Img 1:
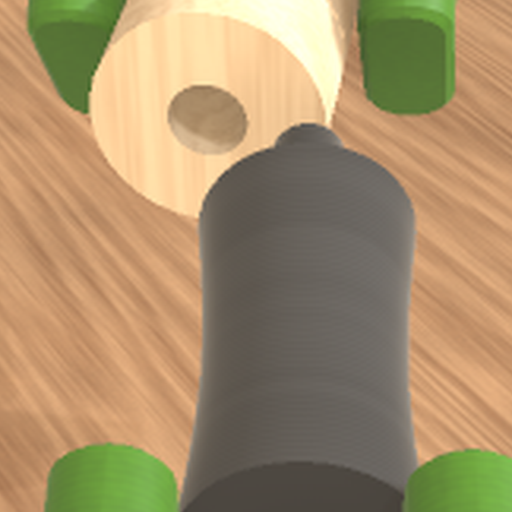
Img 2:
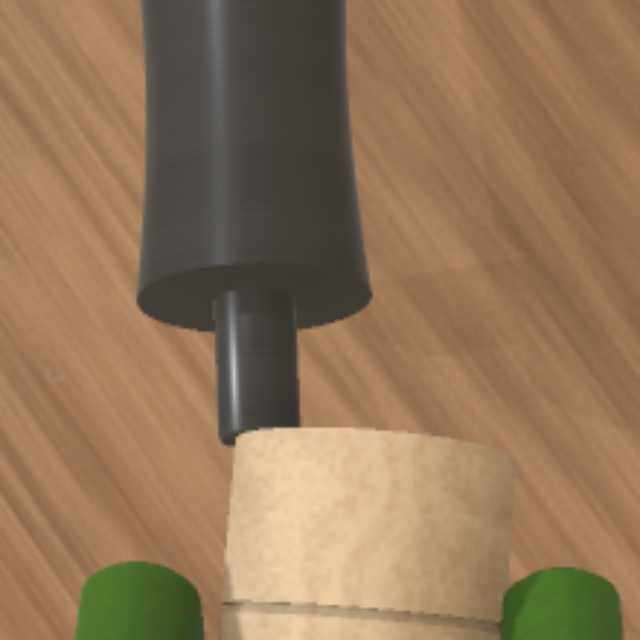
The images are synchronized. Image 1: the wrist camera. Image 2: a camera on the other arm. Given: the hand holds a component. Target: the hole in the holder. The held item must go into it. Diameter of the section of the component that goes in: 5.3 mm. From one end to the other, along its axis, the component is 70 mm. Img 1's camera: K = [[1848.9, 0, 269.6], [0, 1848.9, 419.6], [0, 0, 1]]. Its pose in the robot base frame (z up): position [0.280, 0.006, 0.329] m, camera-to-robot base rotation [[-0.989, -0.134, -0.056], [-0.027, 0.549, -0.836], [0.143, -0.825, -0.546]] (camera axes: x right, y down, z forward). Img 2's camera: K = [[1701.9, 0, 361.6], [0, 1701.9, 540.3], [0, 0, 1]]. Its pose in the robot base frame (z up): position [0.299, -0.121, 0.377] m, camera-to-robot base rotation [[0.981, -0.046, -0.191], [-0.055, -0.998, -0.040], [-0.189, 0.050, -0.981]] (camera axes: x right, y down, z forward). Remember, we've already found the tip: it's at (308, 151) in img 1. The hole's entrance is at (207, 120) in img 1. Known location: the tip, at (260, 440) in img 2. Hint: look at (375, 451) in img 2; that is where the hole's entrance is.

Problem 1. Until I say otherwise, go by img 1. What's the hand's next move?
Tilt the component's tail end 8° to the left, pivoting on its tip. Shift the component 7.7 mm to the left. Then push it straight in.
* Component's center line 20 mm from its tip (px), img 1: (305, 334)
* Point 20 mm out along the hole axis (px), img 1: (153, 282)
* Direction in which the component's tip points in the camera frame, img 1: [0.03, -0.70, 0.71]
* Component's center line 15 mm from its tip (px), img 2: (251, 215)
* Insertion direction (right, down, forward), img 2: [-0.08, 0.99, -0.09]
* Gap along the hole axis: 0.5 mm
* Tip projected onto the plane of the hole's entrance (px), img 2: (259, 447)
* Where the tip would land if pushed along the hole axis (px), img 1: (309, 147)
